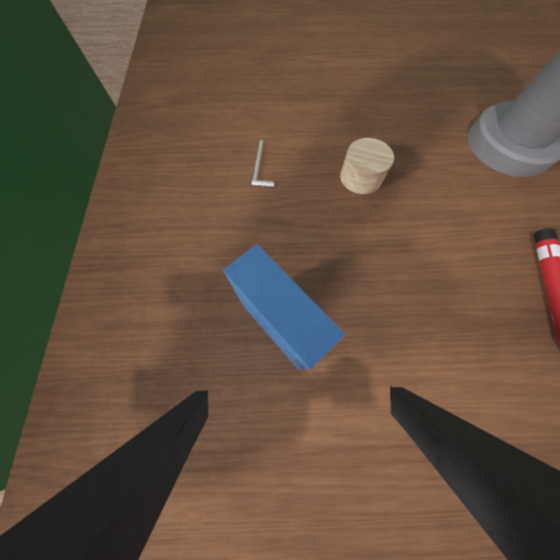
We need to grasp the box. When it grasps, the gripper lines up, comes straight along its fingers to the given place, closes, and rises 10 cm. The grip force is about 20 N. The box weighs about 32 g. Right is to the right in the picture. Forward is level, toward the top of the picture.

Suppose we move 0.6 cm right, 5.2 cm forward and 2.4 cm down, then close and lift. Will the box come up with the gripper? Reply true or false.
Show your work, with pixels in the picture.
Open fingertips: (235, 313) and (371, 311)
Their height above the table: 3.9 cm
Way in: clear.
The fingers overlap it by 4.6 cm from their tips.
Width at the pads: 4.1 cm
Once gripped, the pads press on it head-on.
Weight: about 32 g
Center of mass: (280, 316)
The pads can hold that.
Answer: true
